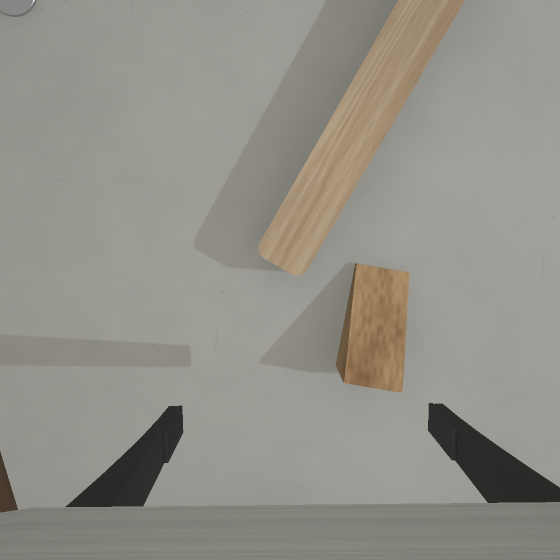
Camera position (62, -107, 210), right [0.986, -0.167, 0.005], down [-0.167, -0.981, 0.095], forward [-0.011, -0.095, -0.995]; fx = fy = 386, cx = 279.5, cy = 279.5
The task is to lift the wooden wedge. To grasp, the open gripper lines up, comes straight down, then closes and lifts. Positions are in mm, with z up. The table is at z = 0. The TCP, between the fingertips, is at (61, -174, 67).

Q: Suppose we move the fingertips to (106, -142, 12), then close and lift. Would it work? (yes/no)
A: no

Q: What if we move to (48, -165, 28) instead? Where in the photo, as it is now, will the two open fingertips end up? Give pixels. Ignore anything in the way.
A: (172, 368) and (366, 367)

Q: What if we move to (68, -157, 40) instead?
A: (204, 352) and (413, 350)

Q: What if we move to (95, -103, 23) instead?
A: (246, 225) and (441, 224)

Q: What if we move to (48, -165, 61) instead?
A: (148, 394) and (384, 392)

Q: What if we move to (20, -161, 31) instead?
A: (109, 371) and (307, 370)
